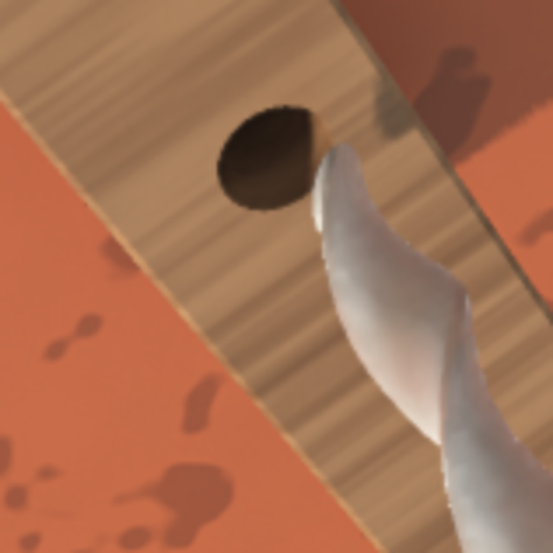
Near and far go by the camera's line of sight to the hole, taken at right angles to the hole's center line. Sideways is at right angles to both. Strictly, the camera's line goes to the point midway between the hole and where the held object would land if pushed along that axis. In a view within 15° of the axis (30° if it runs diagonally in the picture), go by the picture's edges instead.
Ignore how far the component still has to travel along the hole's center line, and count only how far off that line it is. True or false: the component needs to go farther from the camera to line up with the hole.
False
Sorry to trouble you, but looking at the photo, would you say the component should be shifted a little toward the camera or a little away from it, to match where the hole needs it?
toward
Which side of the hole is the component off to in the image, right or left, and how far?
Right, 2.3 mm
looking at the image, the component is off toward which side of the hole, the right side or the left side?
the right side
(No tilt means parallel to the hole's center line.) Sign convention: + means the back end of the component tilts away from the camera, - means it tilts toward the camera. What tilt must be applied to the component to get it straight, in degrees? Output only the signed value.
+1.5
